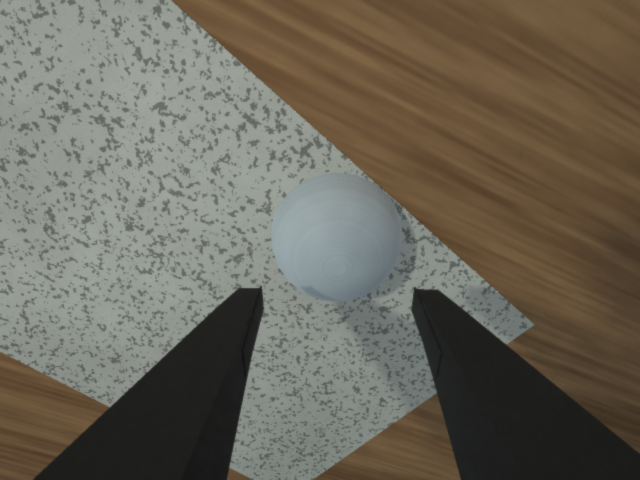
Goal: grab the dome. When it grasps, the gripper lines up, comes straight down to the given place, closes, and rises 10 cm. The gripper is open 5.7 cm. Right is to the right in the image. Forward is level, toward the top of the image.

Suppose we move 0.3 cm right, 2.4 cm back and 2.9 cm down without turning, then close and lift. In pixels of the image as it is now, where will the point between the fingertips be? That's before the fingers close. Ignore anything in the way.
(341, 305)

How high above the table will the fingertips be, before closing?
2.2 cm

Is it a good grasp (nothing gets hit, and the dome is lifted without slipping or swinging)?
No

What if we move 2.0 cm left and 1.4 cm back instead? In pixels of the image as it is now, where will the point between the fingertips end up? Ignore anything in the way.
(285, 326)
